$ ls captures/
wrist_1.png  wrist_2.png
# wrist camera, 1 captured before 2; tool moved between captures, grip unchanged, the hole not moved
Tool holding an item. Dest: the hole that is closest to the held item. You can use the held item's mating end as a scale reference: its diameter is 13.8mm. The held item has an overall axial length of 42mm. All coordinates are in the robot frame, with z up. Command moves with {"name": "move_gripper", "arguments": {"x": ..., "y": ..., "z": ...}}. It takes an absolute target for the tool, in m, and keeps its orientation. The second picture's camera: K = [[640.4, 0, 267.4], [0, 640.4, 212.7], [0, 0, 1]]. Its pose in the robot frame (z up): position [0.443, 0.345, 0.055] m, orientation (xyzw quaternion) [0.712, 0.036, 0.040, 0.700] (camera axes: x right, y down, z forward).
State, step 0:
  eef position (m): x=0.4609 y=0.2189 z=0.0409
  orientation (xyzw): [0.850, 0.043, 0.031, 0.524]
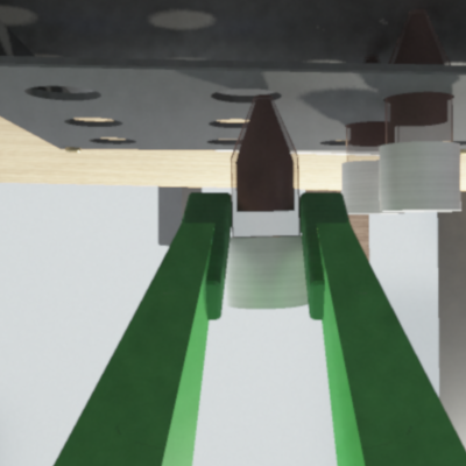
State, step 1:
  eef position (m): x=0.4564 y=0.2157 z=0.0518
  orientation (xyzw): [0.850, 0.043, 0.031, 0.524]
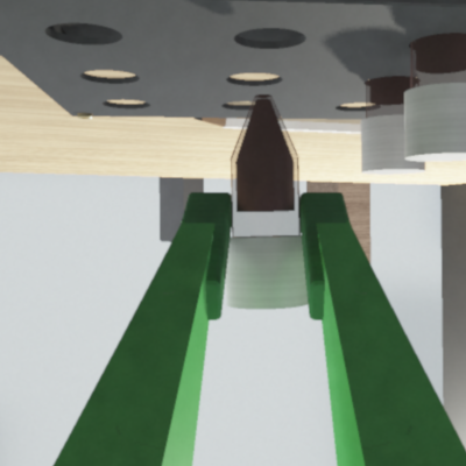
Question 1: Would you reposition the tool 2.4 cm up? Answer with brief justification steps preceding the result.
Now at x=0.4564 y=0.2157 z=0.0518
Move by x=0.0000 y=0.0000 z=0.0240
x: 0.4564 + 0.0000 = 0.4564
y: 0.2157 + 0.0000 = 0.2157
z: 0.0518 + 0.0240 = 0.0758
Answer: {"name": "move_gripper", "arguments": {"x": 0.4564, "y": 0.2157, "z": 0.0758}}

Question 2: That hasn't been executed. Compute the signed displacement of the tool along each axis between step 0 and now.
x=-0.0045 y=-0.0032 z=0.0109

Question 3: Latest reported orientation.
[0.850, 0.043, 0.031, 0.524]
